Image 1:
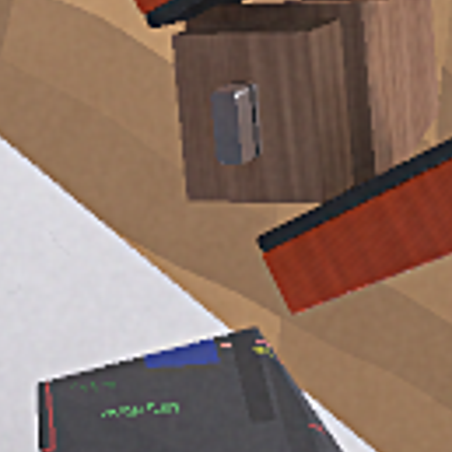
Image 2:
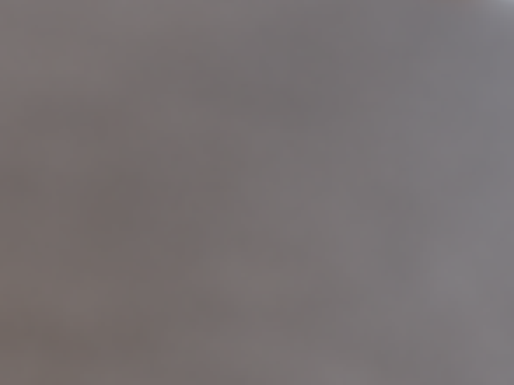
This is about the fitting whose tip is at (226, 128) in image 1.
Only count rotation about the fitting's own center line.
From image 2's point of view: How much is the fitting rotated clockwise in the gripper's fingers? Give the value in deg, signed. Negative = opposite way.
-26

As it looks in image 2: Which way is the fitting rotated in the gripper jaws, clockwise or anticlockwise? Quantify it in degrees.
anticlockwise, 26°
